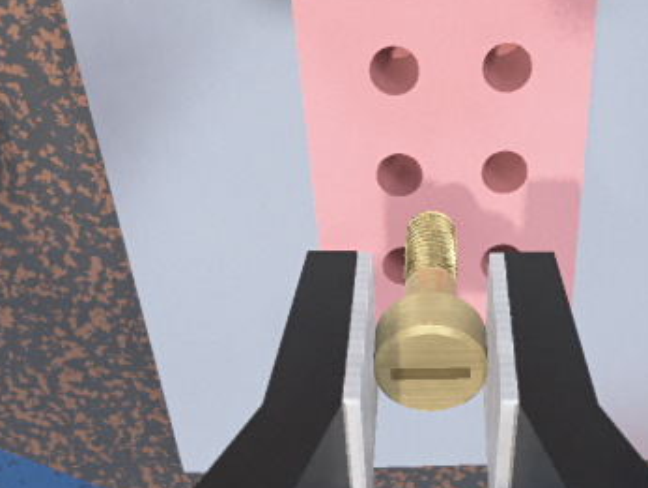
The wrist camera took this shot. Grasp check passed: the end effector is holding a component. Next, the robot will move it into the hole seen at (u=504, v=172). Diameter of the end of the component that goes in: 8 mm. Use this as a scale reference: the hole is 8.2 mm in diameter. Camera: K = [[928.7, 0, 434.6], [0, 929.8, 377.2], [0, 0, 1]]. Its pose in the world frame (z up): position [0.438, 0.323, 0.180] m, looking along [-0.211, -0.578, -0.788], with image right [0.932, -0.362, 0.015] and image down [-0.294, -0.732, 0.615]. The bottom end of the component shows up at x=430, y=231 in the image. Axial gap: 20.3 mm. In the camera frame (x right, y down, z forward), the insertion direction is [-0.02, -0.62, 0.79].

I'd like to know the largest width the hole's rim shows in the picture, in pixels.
47 px
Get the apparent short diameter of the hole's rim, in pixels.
43 px
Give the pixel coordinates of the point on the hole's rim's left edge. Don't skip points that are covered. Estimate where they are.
x=481, y=175
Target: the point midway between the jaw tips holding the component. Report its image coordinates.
x=430, y=320
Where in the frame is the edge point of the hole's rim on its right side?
x=528, y=170
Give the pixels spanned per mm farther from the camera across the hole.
5.3
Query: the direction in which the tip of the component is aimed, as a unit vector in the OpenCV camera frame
[0.00, -0.67, 0.74]
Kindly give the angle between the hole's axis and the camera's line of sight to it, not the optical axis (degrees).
26°
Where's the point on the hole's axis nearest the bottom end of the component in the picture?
x=514, y=229
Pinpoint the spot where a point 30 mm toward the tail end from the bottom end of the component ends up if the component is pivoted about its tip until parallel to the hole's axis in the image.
x=433, y=342
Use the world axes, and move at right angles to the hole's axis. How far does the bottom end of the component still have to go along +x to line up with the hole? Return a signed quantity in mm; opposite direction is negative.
12.3
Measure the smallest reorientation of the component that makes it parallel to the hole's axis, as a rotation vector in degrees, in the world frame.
[-4, 2, 0]
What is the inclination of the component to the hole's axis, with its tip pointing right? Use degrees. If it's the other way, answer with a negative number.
1
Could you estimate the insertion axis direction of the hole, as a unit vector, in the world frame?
[0.00, 0.00, -1.00]
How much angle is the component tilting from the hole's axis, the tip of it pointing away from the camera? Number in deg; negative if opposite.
-4
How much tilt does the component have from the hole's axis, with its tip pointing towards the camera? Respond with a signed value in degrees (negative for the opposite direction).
4
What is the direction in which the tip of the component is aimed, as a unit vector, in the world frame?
[0.04, 0.06, -1.00]
